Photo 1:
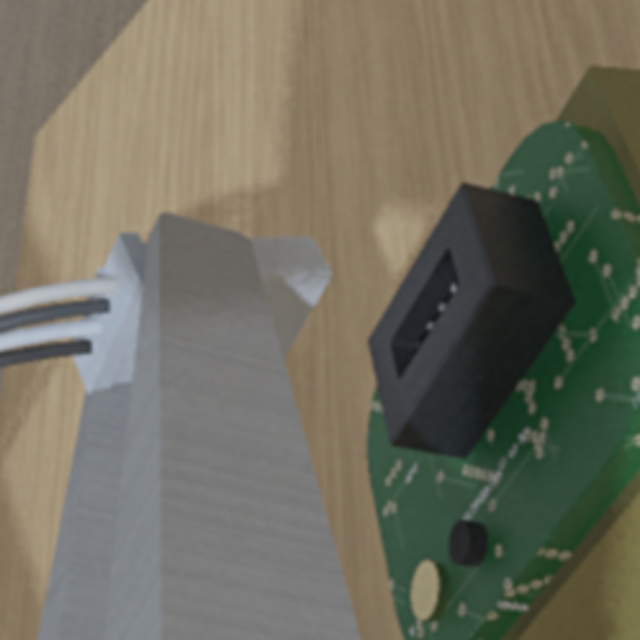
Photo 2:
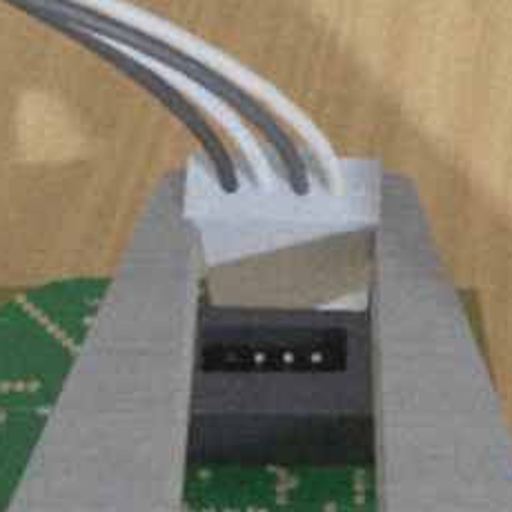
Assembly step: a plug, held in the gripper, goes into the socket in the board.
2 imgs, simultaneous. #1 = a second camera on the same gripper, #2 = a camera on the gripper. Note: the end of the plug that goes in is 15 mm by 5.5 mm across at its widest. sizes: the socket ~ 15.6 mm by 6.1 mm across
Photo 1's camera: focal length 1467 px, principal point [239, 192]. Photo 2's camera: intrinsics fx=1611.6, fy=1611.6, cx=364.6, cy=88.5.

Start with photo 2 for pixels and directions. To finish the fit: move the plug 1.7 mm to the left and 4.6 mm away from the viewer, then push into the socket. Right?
Not yet. Swing the plug's tail end 18° away from the viewer, pivoting on its leading end. Twist it 2° anticlockwise, as seen from its tail end. Then make that move, and push it straight in.
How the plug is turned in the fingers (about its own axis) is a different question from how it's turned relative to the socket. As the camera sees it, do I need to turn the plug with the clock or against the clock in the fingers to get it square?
against
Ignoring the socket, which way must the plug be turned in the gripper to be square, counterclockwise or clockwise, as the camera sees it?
It must be turned counterclockwise in the gripper.
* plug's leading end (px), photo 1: [295, 303]
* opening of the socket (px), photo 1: [423, 314]
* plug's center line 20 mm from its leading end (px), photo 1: [119, 315]
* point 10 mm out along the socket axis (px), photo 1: [339, 296]
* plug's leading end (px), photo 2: [290, 282]
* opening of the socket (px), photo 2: [273, 349]
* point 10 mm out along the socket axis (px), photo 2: [272, 288]
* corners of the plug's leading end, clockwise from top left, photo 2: [215, 253], [368, 258], [367, 311], [210, 306]
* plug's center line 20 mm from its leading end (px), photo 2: [283, 196]
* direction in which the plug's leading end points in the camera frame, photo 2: [-0.01, 0.48, 0.88]
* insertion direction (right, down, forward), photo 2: [-0.03, 0.73, 0.68]
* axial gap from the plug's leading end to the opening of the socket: 16.4 mm
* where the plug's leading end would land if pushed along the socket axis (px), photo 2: [290, 384]
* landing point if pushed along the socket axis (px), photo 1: [438, 333]
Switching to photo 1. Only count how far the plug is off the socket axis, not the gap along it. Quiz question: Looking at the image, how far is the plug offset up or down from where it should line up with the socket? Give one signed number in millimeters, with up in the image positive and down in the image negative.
-1.6 mm
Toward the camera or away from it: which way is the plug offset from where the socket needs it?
Toward
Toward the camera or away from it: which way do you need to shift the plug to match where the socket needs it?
Away
